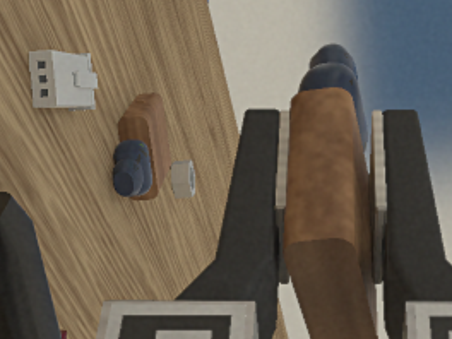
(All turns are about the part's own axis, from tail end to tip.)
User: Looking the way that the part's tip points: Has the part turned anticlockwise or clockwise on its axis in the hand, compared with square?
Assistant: anticlockwise

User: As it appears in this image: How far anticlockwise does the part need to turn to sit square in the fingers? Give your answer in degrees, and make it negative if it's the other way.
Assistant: -9.9

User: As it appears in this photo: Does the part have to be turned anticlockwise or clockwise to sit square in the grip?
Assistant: clockwise
